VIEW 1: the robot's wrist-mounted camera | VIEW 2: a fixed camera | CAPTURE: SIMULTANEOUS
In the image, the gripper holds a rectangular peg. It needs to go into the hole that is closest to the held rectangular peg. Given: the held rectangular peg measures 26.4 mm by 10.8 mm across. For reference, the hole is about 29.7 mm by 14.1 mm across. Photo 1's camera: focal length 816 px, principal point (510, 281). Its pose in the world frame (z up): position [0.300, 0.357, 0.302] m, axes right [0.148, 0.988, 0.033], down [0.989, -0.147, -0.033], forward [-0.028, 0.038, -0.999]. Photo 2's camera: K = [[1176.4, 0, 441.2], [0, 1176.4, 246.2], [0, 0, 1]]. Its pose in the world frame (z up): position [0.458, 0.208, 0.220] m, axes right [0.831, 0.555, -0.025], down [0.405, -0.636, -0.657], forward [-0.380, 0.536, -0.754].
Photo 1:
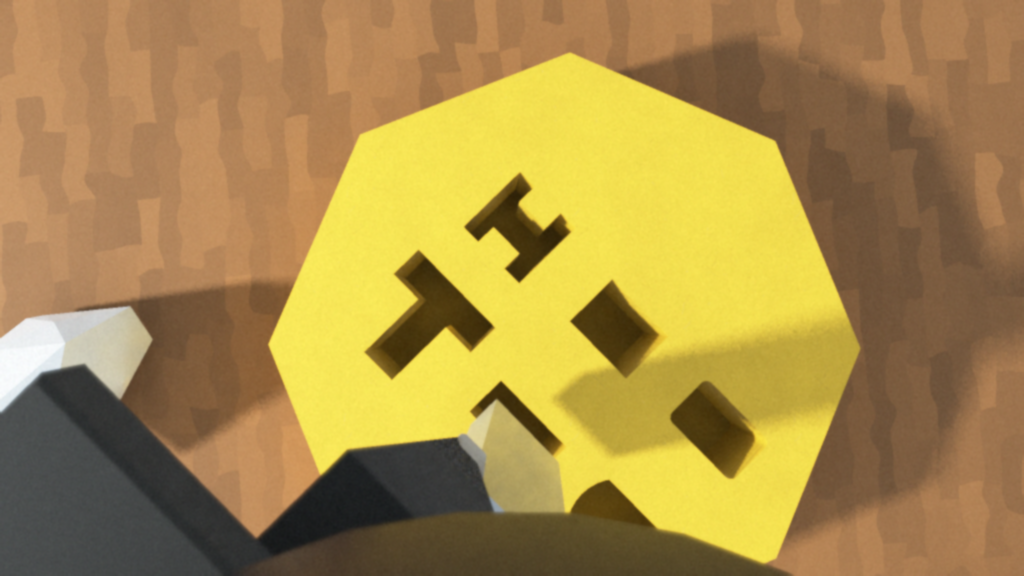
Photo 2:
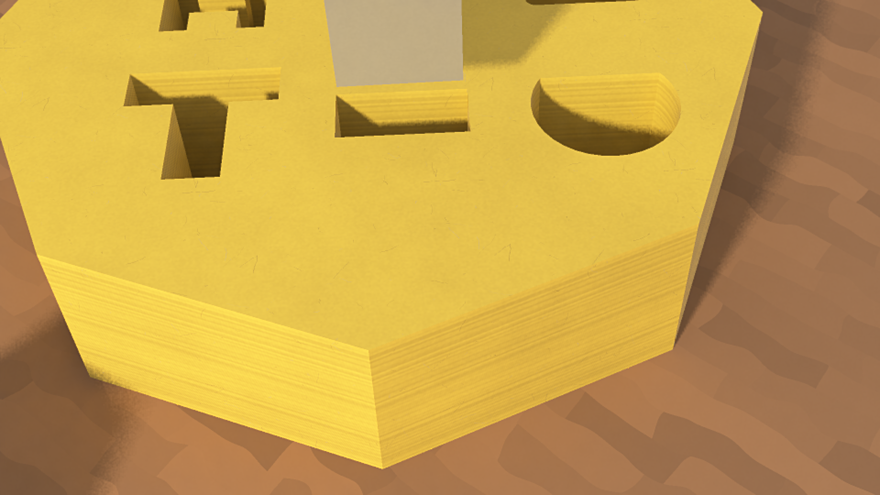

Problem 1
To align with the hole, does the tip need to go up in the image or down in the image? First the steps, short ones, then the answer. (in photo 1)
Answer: Tip at (515, 442), hole at (518, 429)
Gap along the axis ≈ 14.5 mm
Pushed straight in, it lands at (513, 434)
Its miss has a component of 5.5 px down in the image
Scale that way ≈ 3.18 px/mm
Offset = 5.5 / 3.18 = 1.7 mm
Final answer: up

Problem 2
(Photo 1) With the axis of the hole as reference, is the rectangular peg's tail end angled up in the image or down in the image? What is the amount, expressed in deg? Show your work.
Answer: Tip at (515, 442)
50 mm back along its center line: (509, 487)
If it were straight, that would be at (523, 477)
The difference has a component of 10.0 px down in the image
At about 4.25 px/mm, that's 10.0 / 4.25 = 2.4 mm
Its tail end leans asin(2.4 / 50) = 3° that way, so its tip points up in the image
Final answer: 3° down

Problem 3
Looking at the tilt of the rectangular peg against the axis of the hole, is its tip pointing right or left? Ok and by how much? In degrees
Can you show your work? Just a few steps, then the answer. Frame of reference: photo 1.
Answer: Tip at (515, 442)
50 mm back along its center line: (509, 487)
If it were straight, that would be at (523, 477)
The difference has a component of 13.2 px left
At about 4.21 px/mm, that's 13.2 / 4.21 = 3.1 mm
Its tail end leans asin(3.1 / 50) = 4° that way, so its tip points right
Final answer: 4° right

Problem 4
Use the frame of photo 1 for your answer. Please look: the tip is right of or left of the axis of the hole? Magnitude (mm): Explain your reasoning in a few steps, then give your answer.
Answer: Tip at (515, 442), hole at (518, 429)
Gap along the axis ≈ 14.5 mm
Pushed straight in, it lands at (513, 434)
Its miss has a component of 4.8 px left
Scale that way ≈ 3.16 px/mm
Offset = 4.8 / 3.16 = 1.5 mm
Final answer: 1.5 mm left

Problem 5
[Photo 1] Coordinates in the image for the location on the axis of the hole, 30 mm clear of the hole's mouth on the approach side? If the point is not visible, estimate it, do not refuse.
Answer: (522, 445)

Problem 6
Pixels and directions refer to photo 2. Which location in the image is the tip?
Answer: (399, 69)

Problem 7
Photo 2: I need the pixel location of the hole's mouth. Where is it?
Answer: (402, 112)

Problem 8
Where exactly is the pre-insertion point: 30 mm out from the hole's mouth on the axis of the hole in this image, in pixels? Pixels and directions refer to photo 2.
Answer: (394, 2)

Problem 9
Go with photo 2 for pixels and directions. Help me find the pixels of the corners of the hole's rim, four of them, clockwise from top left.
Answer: (335, 94), (467, 88), (470, 131), (334, 137)

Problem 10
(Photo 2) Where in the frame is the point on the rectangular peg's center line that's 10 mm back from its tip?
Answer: (396, 34)

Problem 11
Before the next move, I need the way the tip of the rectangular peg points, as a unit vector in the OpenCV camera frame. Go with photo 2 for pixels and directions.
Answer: [0.03, 0.60, 0.80]

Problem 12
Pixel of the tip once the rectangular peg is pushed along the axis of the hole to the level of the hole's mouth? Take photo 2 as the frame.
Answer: (403, 119)
